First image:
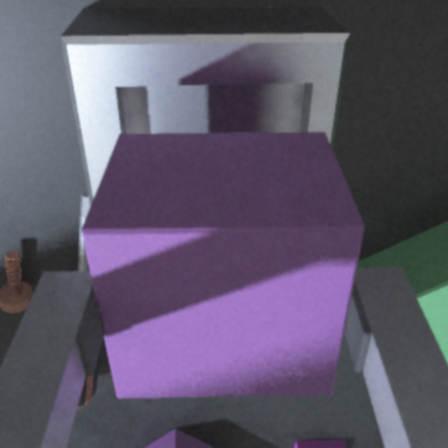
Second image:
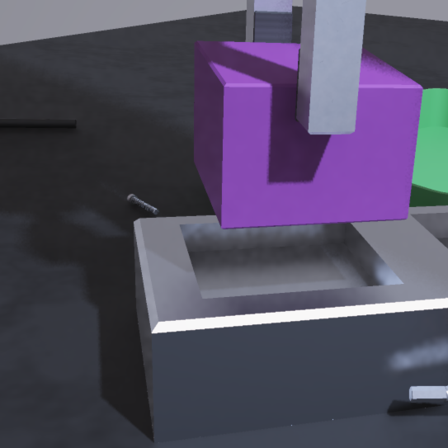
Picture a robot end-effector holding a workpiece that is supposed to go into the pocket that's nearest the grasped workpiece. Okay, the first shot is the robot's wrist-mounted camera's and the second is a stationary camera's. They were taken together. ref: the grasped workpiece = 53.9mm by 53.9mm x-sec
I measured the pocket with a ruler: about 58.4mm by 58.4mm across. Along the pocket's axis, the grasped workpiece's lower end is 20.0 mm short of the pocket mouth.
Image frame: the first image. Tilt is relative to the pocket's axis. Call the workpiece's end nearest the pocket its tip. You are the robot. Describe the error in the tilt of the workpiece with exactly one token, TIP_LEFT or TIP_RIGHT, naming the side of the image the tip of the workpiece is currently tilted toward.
TIP_RIGHT

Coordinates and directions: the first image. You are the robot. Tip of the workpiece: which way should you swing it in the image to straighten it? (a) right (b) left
b

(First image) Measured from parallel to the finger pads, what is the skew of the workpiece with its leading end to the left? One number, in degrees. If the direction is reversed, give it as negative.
0

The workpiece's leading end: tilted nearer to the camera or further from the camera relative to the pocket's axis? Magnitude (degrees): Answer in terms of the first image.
0 degrees

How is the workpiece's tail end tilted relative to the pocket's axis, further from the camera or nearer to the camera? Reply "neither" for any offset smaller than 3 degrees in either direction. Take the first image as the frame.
neither

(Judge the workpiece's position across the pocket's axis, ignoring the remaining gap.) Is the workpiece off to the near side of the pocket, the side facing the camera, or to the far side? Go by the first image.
far
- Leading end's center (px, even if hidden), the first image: [223, 212]
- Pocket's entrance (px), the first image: [216, 168]
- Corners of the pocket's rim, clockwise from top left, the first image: [115, 86], [313, 83], [296, 233], [134, 240]
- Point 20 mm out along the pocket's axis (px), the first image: [219, 205]
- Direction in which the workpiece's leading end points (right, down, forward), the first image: [-0.02, -0.51, 0.86]
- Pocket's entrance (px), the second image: [284, 252]
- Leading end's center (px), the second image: [294, 190]
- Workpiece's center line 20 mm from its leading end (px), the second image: [297, 128]
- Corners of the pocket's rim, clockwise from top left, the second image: [179, 224], [345, 217], [403, 283], [202, 298]
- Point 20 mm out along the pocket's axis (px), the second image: [286, 191]
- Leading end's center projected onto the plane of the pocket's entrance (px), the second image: [291, 250]
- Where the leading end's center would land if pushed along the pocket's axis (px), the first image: [219, 175]

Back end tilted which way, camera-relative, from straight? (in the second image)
Toward the camera.

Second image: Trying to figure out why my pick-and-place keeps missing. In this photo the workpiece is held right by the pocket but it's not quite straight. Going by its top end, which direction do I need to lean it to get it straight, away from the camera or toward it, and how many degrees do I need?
Away from the camera, 3°
